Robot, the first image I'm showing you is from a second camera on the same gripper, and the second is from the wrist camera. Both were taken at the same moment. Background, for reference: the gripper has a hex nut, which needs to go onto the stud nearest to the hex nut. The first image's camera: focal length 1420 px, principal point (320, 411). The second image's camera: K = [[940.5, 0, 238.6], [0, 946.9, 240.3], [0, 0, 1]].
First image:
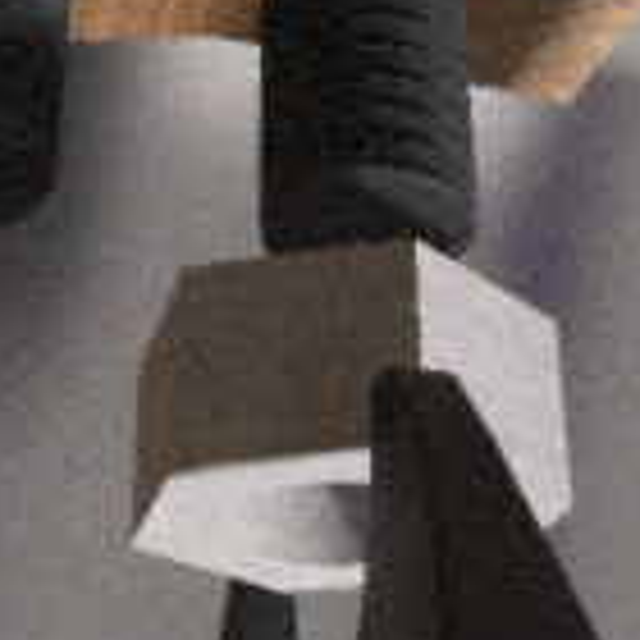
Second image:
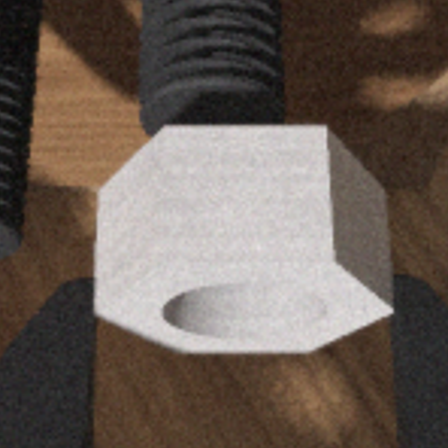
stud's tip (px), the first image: (369, 236)
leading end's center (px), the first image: (340, 342)
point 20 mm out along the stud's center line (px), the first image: (377, 505)
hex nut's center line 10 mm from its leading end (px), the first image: (343, 476)
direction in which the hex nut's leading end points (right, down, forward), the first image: [-0.01, -0.91, 0.41]
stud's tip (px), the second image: (212, 123)
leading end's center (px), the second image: (242, 187)
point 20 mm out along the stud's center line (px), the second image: (213, 303)
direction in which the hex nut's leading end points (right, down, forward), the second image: [-0.02, -0.91, 0.40]
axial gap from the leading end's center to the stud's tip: 7.0 mm
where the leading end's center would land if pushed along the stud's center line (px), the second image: (241, 129)
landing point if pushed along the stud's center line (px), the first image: (339, 255)

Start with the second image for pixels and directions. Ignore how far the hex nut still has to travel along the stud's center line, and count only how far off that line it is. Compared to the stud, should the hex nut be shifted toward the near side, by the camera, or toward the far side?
Toward the near side, 1.3 mm.

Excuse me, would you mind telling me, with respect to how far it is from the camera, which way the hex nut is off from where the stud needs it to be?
Too far from the camera

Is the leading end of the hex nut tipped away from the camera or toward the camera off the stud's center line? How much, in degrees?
toward, 0.1°

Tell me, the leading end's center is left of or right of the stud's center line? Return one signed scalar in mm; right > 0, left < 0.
3.0

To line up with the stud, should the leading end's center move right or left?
left
